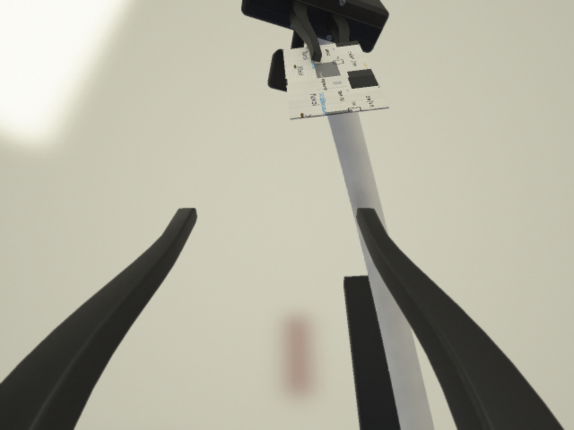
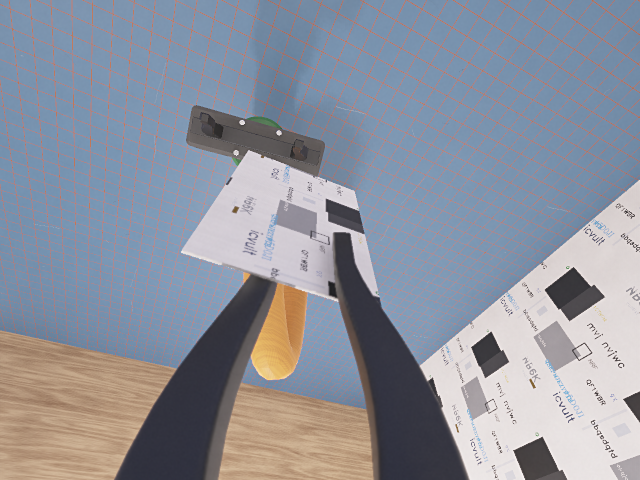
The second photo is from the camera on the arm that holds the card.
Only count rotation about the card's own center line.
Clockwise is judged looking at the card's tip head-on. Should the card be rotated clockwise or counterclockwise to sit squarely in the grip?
clockwise
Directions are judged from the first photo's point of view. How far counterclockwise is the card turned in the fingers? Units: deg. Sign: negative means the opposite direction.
22.0
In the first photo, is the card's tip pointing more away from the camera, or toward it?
toward
